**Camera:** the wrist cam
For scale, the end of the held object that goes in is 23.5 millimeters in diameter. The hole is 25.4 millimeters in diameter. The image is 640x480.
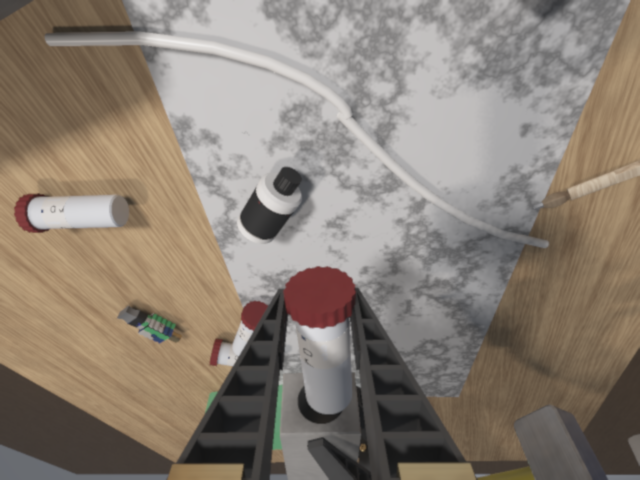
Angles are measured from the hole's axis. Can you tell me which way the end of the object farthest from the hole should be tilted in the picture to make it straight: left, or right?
Right
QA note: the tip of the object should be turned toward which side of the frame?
Left
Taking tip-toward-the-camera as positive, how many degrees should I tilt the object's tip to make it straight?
-6 degrees
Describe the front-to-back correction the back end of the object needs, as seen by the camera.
Leaning toward the camera
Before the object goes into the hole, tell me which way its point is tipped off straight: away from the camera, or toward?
Toward
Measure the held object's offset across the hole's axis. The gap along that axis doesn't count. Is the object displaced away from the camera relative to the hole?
No
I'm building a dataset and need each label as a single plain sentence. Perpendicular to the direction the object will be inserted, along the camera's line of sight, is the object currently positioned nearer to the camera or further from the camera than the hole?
It is positioned nearer to the camera.
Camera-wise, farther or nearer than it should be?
Nearer
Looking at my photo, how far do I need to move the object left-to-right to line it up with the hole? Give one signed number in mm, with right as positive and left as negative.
-4 mm
